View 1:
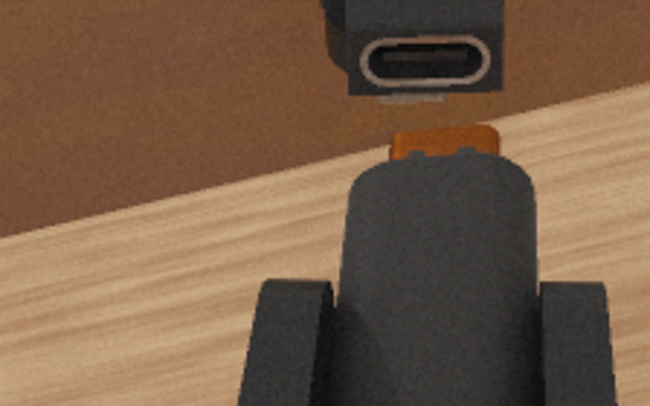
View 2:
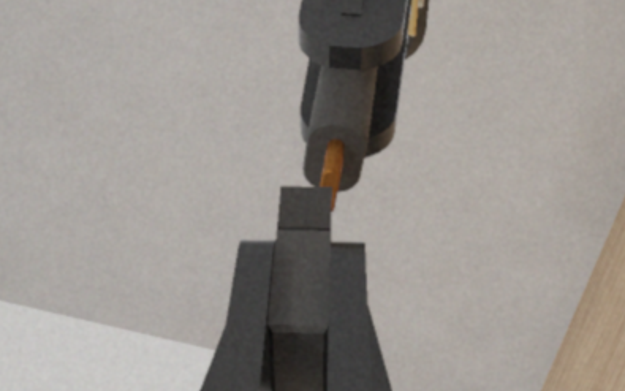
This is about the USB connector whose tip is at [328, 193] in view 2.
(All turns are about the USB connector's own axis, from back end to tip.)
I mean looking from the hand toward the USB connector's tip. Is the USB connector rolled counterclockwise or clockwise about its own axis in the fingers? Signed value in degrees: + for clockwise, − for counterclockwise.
-7
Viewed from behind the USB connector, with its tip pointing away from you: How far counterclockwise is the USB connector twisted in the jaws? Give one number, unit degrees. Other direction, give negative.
+7
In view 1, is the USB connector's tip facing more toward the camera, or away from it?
Away
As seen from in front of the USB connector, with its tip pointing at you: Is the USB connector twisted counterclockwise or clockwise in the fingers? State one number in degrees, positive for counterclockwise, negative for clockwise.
-7
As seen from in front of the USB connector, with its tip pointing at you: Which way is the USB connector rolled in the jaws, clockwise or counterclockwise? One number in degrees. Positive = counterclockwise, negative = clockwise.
-7
